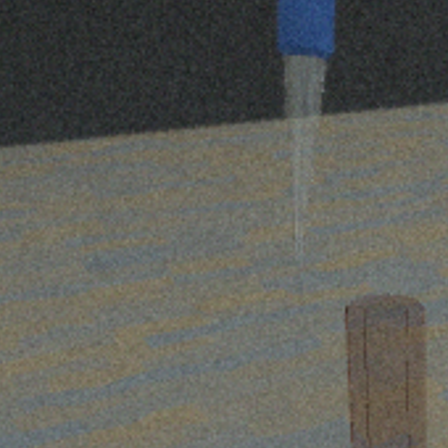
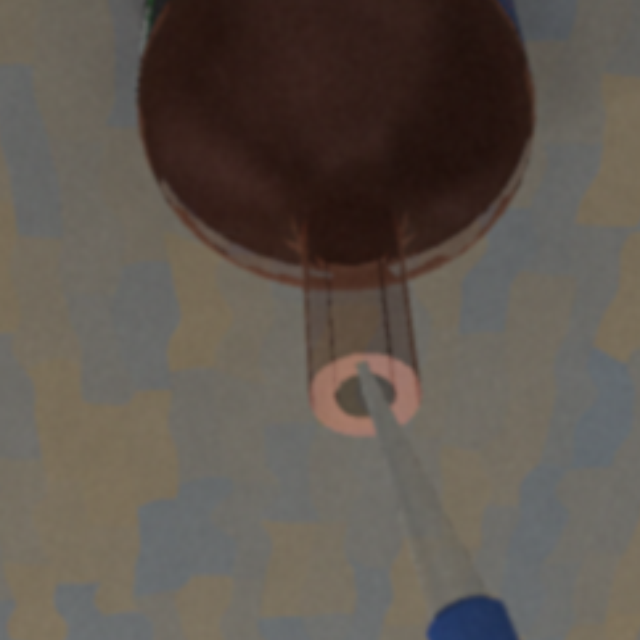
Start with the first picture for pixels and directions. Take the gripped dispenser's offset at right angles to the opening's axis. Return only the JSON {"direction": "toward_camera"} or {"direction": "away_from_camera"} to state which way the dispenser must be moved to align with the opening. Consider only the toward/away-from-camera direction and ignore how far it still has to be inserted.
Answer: {"direction": "away_from_camera"}
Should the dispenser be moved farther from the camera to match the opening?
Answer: Yes
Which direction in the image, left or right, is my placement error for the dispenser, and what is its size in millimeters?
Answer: Left, 12.5 mm
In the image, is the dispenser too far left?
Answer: Yes
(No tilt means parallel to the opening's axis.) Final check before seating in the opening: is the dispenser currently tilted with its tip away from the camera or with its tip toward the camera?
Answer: It is tilted with its tip 19.9° toward the camera.
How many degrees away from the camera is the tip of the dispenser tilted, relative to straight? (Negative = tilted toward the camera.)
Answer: -19.9°
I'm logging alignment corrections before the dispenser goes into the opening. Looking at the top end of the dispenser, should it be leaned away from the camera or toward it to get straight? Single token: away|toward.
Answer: toward
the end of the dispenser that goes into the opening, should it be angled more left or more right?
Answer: right
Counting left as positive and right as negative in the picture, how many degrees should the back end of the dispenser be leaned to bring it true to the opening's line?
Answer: 4.8°
